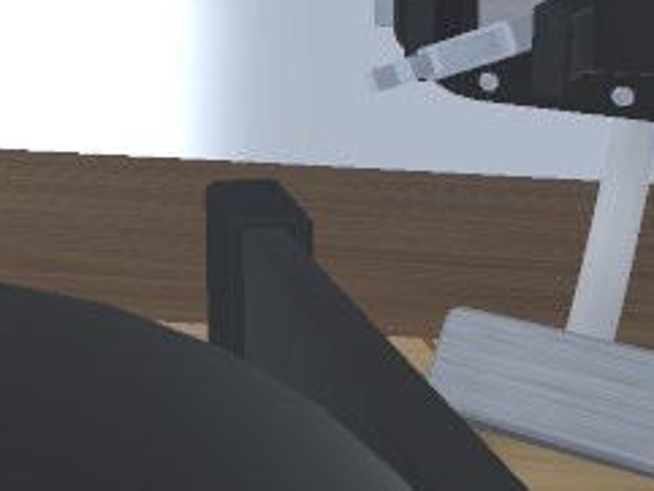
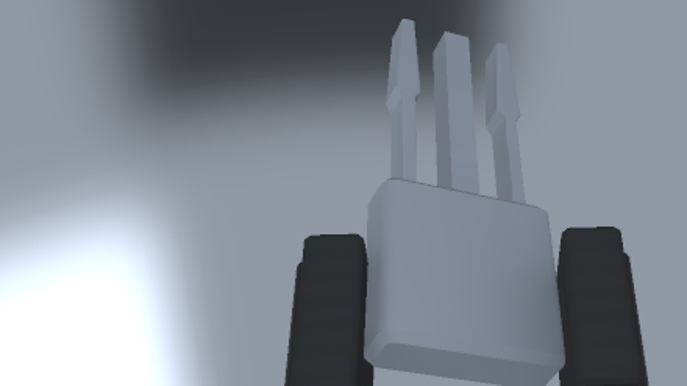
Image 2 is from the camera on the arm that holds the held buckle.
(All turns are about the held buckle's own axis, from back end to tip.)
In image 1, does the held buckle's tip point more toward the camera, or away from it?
toward

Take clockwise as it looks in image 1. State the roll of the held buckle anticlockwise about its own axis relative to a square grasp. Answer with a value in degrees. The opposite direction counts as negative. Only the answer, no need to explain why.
23

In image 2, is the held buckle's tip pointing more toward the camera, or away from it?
away
